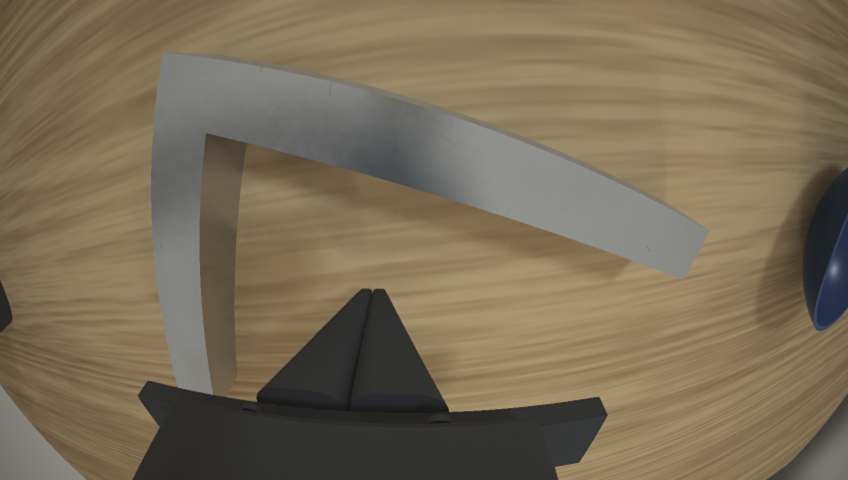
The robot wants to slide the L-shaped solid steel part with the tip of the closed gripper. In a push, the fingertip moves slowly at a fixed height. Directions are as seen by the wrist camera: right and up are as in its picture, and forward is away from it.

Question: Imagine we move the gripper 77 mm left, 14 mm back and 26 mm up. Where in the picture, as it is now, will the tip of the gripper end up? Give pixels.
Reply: [147, 224]

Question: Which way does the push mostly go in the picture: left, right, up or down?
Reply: left

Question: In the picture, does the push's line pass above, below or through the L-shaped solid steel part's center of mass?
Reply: Below it

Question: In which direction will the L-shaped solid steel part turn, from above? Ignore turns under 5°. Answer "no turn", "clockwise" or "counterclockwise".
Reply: clockwise
